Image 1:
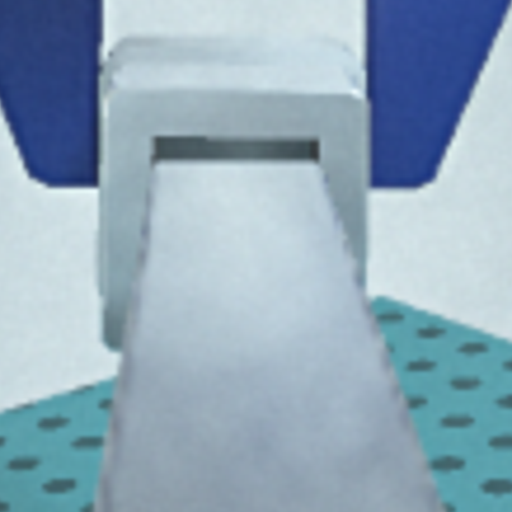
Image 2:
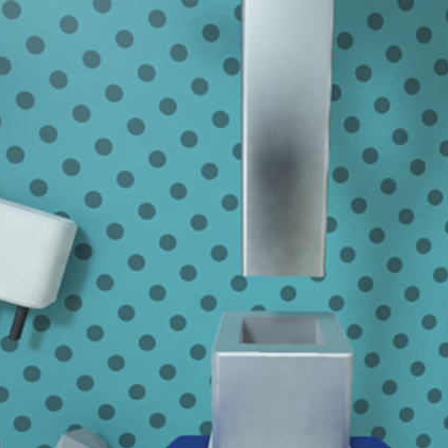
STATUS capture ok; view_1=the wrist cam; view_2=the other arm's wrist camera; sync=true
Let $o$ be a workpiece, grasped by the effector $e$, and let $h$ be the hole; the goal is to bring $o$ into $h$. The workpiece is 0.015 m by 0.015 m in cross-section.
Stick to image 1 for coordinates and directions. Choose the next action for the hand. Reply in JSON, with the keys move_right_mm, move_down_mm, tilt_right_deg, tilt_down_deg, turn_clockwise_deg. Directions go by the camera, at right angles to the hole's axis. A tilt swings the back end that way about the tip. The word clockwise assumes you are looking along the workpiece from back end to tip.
{"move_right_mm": 0.0, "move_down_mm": 0.0, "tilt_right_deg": 0, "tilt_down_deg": 0, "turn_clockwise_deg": 0}
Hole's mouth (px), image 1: (235, 221)
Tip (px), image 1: (236, 247)
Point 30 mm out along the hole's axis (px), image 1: (240, 291)
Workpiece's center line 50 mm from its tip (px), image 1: (248, 402)
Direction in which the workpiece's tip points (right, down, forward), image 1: [-0.03, 0.00, 1.00]
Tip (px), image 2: (281, 267)
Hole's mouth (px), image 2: (280, 329)
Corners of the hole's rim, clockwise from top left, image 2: (242, 316), (316, 317), (325, 344), (238, 343)
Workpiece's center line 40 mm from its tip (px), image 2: (285, 44)
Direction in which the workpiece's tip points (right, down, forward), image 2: [-0.01, 0.98, 0.18]
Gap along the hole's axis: 12 mm
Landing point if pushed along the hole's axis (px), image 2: (280, 329)
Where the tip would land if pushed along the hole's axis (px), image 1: (235, 221)
